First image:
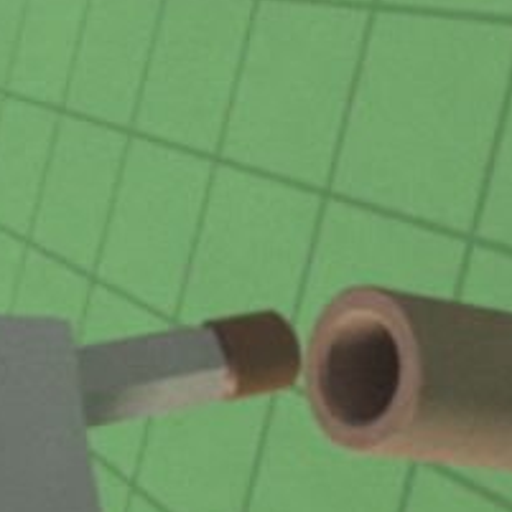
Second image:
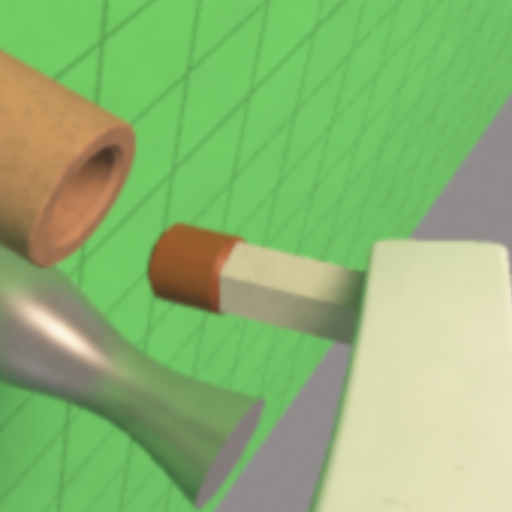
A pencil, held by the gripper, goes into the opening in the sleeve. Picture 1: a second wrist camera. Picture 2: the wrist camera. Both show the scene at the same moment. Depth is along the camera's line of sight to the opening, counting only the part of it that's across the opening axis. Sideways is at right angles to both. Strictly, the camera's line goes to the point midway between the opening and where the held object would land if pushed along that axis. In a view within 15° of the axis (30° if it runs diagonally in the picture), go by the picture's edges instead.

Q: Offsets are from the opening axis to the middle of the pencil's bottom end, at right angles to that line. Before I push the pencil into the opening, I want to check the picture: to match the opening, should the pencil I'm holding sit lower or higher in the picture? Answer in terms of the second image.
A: higher
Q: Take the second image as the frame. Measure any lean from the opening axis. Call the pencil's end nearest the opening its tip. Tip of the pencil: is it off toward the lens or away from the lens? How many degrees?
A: Away from the lens, 13°
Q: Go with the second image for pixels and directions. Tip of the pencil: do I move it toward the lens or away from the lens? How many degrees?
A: Toward the lens, 13°
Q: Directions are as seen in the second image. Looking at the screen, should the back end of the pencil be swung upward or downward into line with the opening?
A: downward
